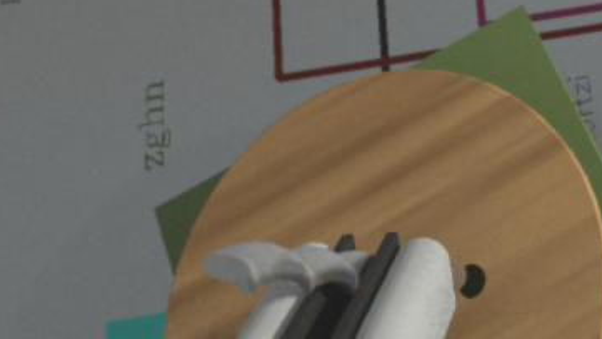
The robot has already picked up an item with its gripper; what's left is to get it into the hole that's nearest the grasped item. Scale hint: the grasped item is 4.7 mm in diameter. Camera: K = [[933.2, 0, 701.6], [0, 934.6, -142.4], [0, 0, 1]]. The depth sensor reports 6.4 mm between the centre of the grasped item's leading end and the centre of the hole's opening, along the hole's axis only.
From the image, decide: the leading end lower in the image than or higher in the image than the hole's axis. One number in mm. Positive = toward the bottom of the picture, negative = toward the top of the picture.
-0.6

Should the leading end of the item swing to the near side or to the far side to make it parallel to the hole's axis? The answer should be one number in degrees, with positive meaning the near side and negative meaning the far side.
0

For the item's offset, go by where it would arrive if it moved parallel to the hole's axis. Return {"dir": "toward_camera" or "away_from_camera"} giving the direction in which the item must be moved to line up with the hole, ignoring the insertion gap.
{"dir": "toward_camera"}

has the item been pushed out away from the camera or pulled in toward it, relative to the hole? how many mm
pushed out away from the camera, 1.1 mm

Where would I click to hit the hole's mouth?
[469, 281]

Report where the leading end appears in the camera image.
[451, 276]

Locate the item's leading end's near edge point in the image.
[463, 276]

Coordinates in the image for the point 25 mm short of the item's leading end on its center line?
[395, 274]

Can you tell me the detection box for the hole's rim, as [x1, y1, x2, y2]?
[453, 263, 485, 298]

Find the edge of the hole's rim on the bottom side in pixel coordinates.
[467, 299]

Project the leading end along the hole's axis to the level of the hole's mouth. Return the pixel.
[463, 277]
